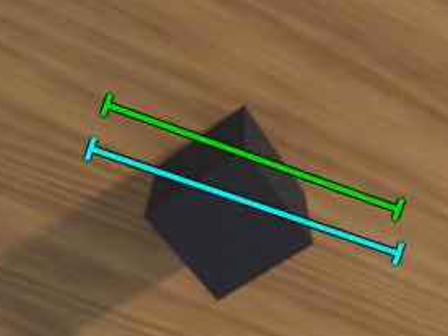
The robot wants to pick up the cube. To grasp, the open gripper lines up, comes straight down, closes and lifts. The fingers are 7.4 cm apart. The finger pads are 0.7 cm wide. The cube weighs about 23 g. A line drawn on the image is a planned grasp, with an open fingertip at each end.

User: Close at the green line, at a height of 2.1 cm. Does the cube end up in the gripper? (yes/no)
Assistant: no
